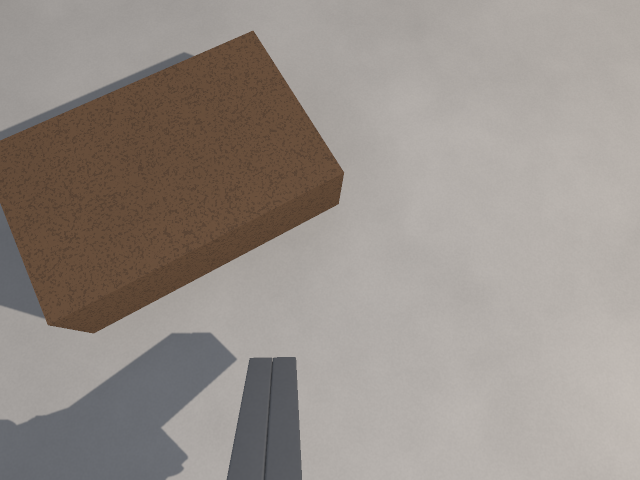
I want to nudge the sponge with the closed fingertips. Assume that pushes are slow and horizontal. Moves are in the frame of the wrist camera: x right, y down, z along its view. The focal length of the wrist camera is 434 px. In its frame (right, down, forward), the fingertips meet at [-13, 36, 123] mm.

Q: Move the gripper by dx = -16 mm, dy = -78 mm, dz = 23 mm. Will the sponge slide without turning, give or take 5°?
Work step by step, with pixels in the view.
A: The push goes from [273, 368] to [233, 116].
In the view, it goes mostly up.
The center of mass is at [174, 179]. Projected to the push's height, it's at [167, 169].
The push's line passes right of the center of mass.
Pushing up, right of the center of mass, turns it counterclockwise.
Answer: No
